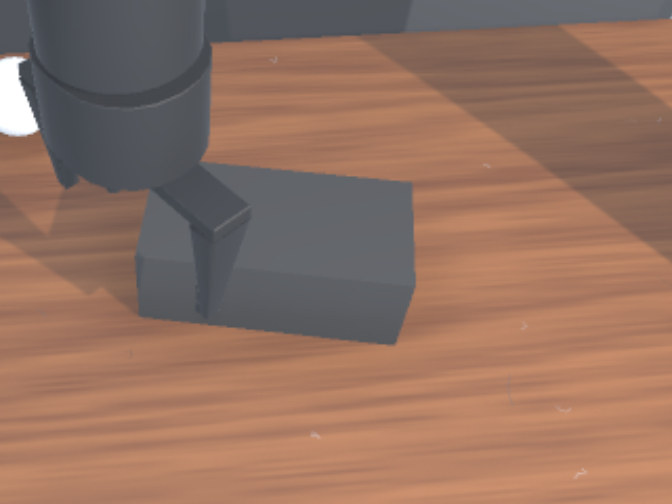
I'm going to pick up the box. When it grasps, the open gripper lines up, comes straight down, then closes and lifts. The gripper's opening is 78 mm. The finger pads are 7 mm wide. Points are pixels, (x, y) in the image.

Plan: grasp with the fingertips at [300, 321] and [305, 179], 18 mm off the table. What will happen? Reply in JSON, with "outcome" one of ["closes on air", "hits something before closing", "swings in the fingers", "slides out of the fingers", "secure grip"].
{"outcome": "secure grip"}
